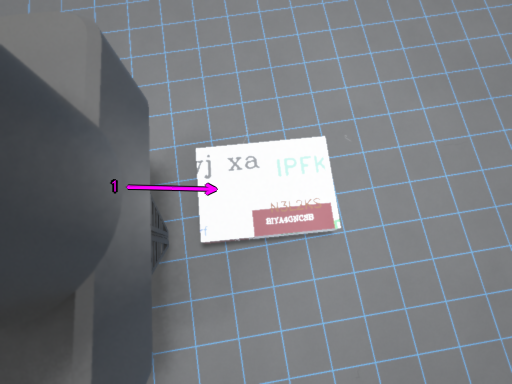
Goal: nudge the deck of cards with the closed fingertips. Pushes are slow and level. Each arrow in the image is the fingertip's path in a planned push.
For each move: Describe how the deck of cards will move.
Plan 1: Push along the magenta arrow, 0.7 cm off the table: It slides along with almost no turn.
